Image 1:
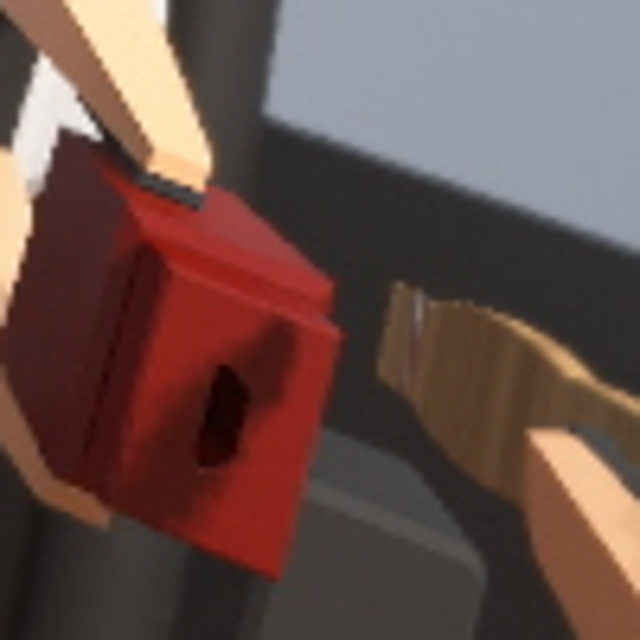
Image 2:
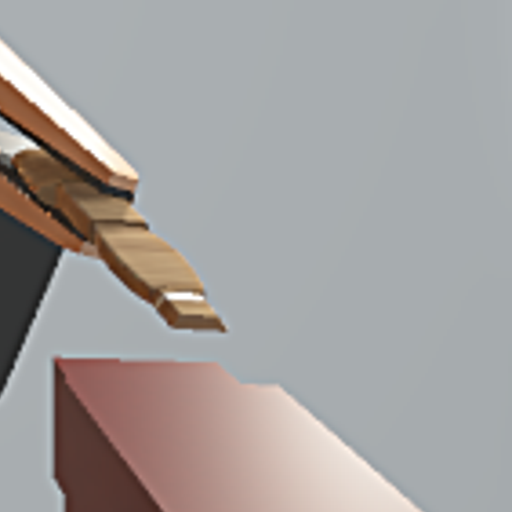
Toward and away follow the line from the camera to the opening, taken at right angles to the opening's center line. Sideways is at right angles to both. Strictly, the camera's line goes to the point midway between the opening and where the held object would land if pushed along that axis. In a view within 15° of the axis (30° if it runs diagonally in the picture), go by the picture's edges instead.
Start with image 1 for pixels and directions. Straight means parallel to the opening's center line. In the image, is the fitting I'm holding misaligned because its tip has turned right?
No
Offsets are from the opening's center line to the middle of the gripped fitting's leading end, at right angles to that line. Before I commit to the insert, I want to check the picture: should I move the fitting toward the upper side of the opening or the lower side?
Move it toward the lower side in the picture.
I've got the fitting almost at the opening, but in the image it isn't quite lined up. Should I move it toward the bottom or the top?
bottom
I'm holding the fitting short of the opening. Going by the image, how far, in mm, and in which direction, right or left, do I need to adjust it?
8.7 mm, left
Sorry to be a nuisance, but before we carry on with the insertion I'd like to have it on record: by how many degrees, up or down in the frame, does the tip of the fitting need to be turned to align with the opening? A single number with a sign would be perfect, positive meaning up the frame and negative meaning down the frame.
+2°
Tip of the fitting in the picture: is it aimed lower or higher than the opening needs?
lower
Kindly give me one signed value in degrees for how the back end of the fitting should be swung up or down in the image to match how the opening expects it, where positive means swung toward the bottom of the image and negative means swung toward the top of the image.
+2°
